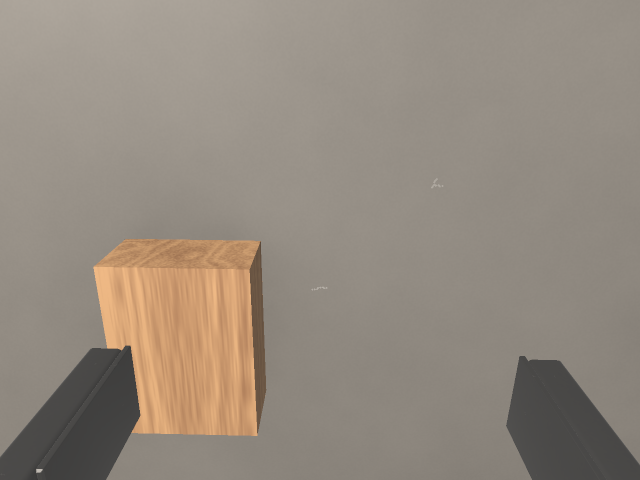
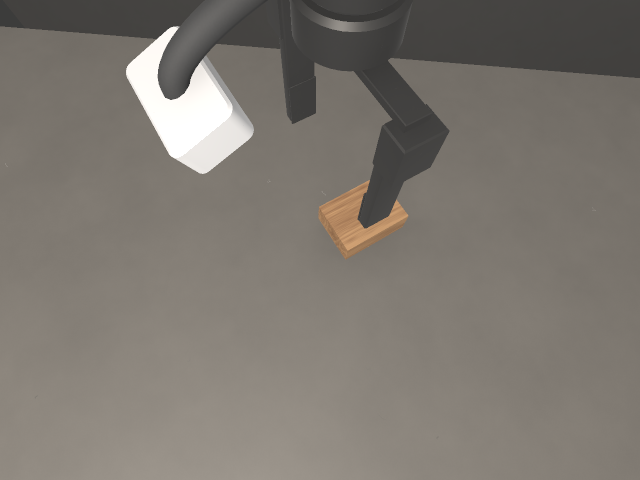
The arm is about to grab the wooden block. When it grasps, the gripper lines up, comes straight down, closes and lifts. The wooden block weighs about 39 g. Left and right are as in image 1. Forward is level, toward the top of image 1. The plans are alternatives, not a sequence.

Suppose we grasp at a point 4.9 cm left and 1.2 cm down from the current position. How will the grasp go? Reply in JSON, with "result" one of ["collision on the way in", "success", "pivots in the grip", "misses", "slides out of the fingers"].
{"result": "misses"}

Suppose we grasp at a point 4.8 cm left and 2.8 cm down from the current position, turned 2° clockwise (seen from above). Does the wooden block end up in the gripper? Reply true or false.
true

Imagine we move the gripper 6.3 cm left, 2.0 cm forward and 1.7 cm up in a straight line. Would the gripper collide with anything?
No

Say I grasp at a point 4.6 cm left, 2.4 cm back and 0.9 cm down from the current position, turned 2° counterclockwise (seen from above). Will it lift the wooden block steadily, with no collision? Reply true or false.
false

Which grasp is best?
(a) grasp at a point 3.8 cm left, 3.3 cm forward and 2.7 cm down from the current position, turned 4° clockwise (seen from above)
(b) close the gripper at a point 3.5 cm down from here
(a)

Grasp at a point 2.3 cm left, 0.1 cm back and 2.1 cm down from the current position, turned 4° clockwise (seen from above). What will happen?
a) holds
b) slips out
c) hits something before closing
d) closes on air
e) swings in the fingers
a

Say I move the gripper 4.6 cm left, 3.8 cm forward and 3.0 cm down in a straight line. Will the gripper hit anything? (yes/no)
no

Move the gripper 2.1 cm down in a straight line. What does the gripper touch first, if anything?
The wooden block
